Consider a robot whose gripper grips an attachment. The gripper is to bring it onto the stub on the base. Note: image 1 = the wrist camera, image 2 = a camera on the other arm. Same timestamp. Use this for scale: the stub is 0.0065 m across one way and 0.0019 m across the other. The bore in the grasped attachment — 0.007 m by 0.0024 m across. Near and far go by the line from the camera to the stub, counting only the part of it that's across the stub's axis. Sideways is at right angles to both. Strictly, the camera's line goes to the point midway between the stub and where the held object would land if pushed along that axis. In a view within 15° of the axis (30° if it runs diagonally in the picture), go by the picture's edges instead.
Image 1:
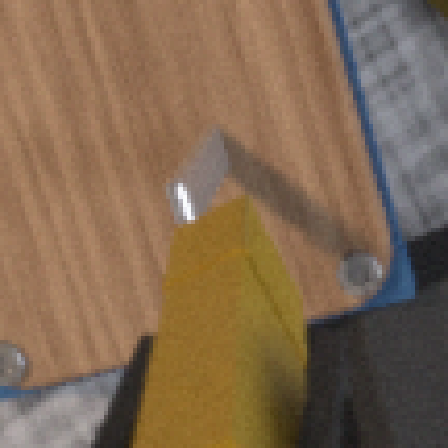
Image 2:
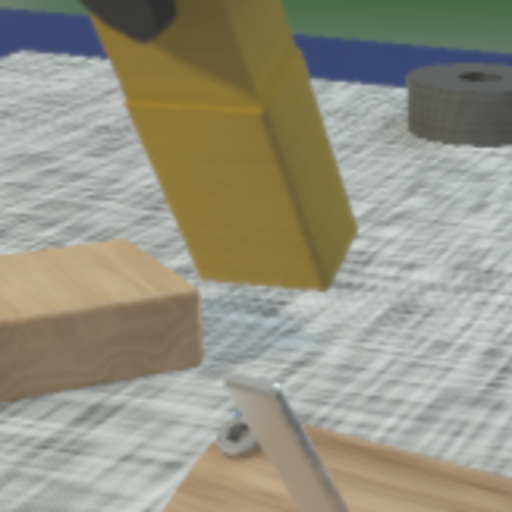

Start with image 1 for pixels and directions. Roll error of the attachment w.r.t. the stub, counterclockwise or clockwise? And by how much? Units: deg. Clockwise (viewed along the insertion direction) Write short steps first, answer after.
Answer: Across its leading end, its midline runs from (202, 283) to (276, 247)
Matched to the stub, that would run from (199, 276) to (279, 254)
So it's rolled about 11° counterclockwise
Final answer: counterclockwise, 11 degrees
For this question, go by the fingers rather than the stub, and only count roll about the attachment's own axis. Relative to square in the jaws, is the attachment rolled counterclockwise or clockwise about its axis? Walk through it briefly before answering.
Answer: Across its leading end, its midline runs from (202, 283) to (276, 247)
Square in the fingers, that would run from (197, 267) to (280, 263)
So it's rolled about 23° counterclockwise
Final answer: counterclockwise
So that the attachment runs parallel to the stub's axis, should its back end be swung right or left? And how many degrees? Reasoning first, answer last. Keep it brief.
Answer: Leading end at (239, 265)
30 mm back along its center line: (233, 359)
If it were straight, that would be at (205, 353)
The difference has a component of 28.7 px right
At about 11.34 px/mm, that's 28.7 / 11.34 = 2.5 mm
Its back end leans asin(2.5 / 30) = 5° that way, so its leading end points left
Final answer: left, 5 degrees
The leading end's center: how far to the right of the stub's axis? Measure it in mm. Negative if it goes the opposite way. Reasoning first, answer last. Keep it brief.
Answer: Leading end at (239, 265), stub at (180, 209)
Gap along the axis ≈ 12.5 mm
Pushed straight on, it lands at (250, 236)
Its miss has a component of 74.6 px right
Scale that way ≈ 8.88 px/mm
Offset = 74.6 / 8.88 = 8.4 mm
Final answer: +8.4
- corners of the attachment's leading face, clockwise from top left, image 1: (171, 228), (247, 191), (304, 301), (231, 336)
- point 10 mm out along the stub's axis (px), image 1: (167, 230)
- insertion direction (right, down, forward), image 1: [-0.02, -0.36, 0.93]
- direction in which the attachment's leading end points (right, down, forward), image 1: [-0.10, -0.38, 0.92]
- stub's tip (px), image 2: (249, 381)
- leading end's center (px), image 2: (280, 255)
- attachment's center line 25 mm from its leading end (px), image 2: (197, 35)
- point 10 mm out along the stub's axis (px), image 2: (211, 315)
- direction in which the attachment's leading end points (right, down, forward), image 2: [0.14, 0.64, 0.76]
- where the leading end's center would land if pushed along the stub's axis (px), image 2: (324, 341)
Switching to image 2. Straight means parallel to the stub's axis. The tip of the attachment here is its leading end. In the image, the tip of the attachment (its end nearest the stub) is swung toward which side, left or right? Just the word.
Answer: left
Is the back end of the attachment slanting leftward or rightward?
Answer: It slants rightward.
